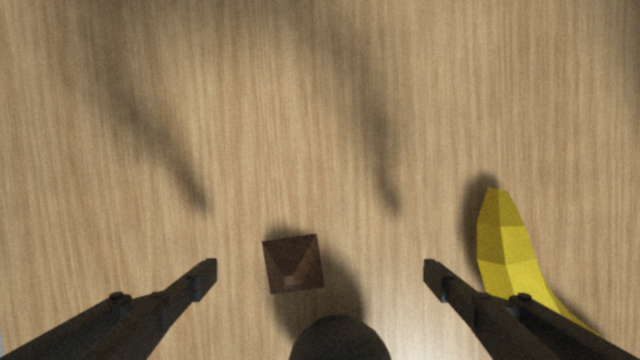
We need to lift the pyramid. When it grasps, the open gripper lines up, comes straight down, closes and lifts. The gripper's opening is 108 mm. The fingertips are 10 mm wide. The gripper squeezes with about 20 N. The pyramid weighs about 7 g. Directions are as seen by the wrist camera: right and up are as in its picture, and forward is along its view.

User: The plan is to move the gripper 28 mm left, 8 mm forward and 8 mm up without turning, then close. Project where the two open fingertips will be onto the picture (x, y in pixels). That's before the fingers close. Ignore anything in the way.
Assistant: (172, 250) and (367, 251)

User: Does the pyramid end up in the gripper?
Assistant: No.

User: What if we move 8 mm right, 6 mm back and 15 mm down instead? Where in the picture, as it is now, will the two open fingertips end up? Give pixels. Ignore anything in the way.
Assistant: (229, 302) and (442, 302)

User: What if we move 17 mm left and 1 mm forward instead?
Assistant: (185, 269) and (389, 269)

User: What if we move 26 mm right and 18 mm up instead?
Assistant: (266, 235) and (472, 235)

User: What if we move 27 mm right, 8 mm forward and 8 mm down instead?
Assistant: (271, 280) and (467, 280)

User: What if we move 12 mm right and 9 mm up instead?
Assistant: (240, 251) and (445, 252)

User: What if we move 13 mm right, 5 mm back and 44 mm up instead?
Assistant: (240, 185) and (452, 185)
